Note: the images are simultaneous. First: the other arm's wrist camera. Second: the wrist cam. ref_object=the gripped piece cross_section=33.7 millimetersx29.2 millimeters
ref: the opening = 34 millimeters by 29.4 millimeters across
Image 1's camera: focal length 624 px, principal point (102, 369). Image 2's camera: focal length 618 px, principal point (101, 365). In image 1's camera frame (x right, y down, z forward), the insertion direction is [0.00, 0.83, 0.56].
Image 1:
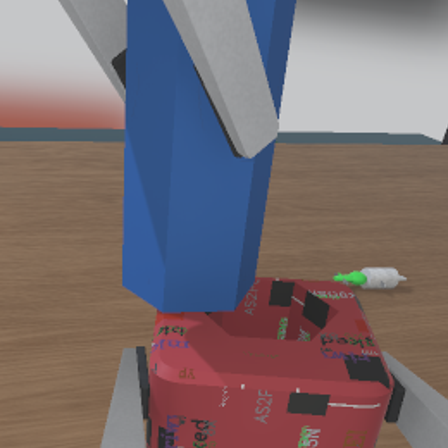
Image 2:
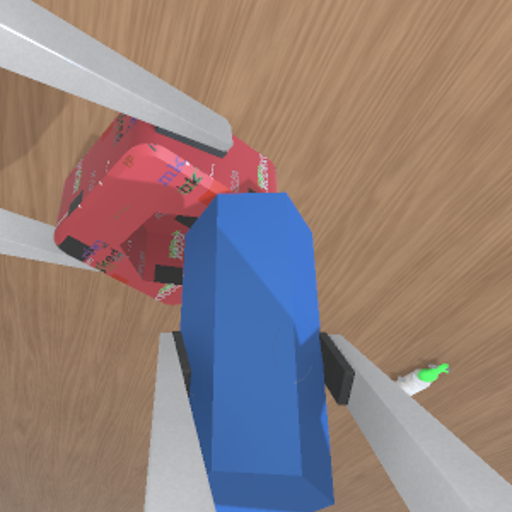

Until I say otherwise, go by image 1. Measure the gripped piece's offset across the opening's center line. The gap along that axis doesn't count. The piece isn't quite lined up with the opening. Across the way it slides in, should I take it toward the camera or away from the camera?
toward
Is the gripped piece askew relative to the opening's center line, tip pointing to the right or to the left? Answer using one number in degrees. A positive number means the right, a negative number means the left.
-0.2
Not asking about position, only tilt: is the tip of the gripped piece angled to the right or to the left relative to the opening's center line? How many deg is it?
0.2° left
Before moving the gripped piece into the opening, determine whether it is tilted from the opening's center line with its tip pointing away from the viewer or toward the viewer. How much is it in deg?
0.1° away
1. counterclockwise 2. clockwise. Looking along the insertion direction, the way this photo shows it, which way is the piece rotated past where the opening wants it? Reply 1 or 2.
1
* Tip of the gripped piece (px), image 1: (188, 284)
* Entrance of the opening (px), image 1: (265, 307)
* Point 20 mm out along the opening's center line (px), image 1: (277, 226)
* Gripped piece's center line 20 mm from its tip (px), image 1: (194, 206)
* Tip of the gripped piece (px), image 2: (247, 233)
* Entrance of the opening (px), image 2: (177, 252)
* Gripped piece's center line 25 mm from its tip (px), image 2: (248, 307)
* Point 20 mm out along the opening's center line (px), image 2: (174, 308)
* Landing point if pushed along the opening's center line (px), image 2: (247, 232)
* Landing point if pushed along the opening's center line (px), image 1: (188, 284)
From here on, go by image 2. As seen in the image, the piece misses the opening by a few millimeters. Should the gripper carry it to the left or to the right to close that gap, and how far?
To the left, 19 mm
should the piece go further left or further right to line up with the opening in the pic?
further left
